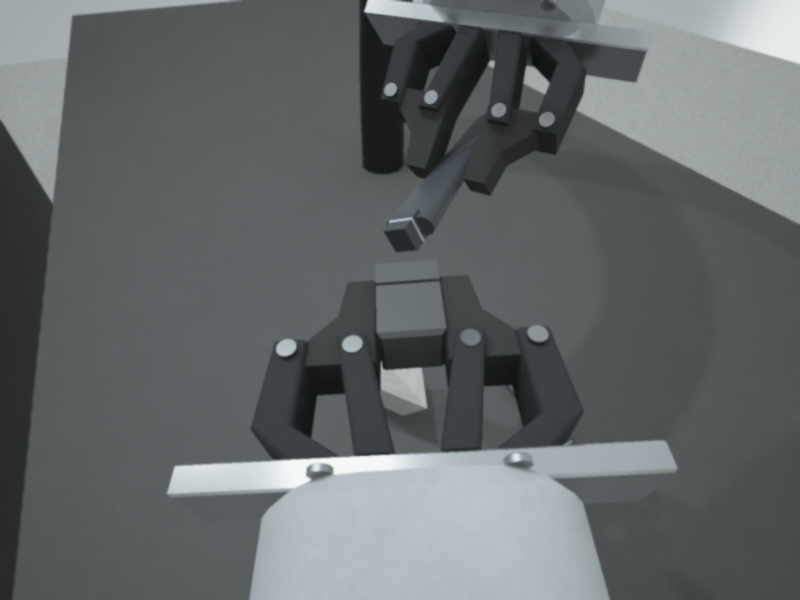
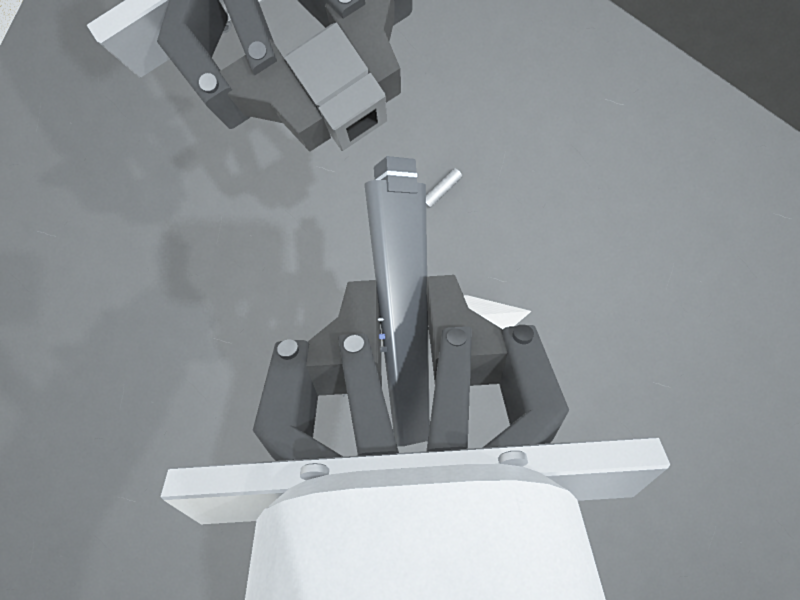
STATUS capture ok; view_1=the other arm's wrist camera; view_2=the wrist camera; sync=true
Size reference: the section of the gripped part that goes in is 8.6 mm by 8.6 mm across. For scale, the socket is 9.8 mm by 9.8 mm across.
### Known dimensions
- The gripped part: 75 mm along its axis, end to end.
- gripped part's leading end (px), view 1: [399, 240]
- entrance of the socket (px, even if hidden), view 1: [407, 281]
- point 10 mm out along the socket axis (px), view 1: [404, 256]
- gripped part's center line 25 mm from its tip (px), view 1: [434, 192]
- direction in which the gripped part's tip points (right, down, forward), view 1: [-0.46, 0.70, -0.55]
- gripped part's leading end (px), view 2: [394, 162]
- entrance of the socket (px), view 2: [362, 125]
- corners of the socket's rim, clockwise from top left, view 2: [345, 128], [376, 107], [378, 123], [350, 141]
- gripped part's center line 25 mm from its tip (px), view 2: [400, 254]
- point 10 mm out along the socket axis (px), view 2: [382, 155]
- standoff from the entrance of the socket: 14.1 mm
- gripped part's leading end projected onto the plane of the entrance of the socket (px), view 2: [365, 119]
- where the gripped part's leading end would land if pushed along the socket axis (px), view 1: [402, 275]

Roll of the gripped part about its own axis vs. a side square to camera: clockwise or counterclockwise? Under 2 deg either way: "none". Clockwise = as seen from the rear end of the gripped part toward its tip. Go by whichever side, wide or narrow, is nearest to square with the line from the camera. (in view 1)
counterclockwise

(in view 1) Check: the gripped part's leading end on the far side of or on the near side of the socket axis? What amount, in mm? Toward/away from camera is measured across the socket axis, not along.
2.5 mm to the near side

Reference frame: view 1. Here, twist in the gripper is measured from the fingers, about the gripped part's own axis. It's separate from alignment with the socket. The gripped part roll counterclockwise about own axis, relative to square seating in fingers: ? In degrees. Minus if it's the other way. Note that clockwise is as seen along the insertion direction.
-27

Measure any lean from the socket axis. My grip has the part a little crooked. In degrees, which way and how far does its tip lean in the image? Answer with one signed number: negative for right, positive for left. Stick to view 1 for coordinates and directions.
30°

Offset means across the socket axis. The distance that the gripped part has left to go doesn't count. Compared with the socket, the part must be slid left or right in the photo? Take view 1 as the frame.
Right

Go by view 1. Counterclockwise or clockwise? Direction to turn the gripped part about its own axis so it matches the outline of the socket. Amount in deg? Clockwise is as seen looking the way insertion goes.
27 deg counterclockwise
